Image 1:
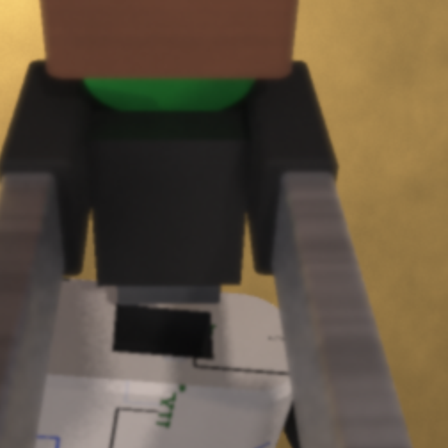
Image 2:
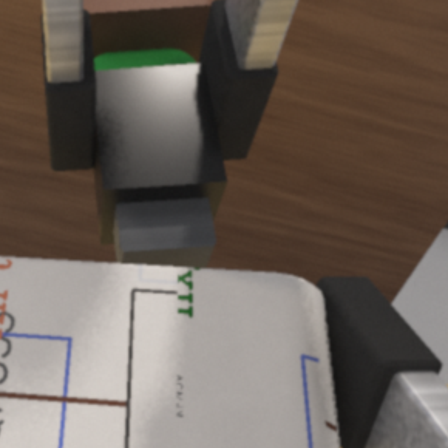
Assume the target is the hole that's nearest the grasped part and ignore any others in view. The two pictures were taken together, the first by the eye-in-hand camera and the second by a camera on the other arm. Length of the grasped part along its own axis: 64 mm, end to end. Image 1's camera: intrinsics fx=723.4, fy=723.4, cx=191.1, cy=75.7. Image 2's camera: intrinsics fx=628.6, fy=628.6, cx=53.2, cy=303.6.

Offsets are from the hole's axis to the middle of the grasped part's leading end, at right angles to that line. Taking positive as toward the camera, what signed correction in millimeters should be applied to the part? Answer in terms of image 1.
+2.6 mm
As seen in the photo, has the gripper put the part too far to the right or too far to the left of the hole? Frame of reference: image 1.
It has put it too far to the left.
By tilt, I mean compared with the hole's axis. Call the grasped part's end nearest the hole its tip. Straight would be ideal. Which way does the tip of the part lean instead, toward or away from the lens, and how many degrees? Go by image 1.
Away from the lens, 3°
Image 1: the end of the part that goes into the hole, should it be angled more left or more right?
left
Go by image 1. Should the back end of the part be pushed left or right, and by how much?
Right, 8°
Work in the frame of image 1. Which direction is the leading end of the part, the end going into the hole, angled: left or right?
right
